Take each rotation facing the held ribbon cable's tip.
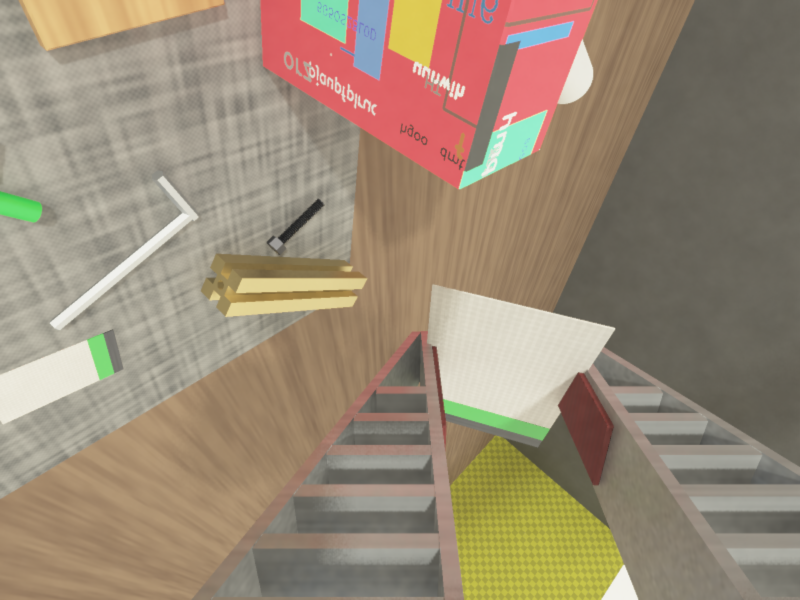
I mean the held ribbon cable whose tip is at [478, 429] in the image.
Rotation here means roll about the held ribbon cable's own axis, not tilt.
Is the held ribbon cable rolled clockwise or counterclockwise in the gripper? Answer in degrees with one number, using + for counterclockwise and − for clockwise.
17
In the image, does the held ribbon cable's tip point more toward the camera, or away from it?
away
